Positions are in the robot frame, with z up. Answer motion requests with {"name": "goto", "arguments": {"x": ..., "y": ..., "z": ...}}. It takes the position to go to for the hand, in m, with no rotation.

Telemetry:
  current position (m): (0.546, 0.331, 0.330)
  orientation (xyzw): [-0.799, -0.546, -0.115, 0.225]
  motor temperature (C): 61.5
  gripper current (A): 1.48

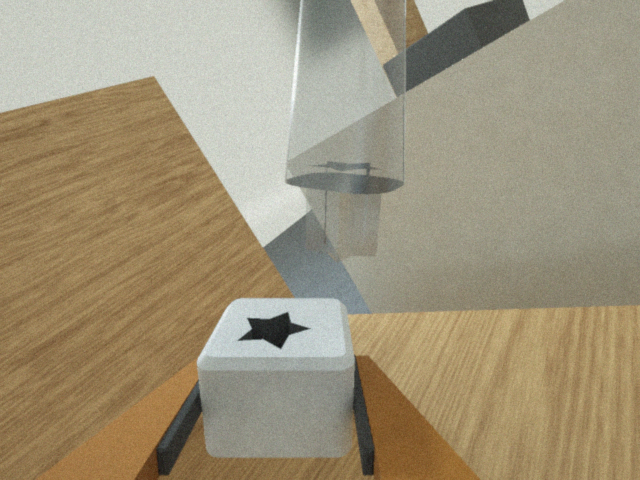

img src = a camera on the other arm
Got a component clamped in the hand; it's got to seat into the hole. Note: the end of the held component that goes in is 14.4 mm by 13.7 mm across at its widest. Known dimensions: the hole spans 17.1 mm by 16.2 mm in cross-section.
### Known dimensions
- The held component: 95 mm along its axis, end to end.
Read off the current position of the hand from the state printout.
(0.546, 0.331, 0.330)
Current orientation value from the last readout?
[-0.799, -0.546, -0.115, 0.225]
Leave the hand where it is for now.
{"name": "goto", "arguments": {"x": 0.546, "y": 0.331, "z": 0.330}}
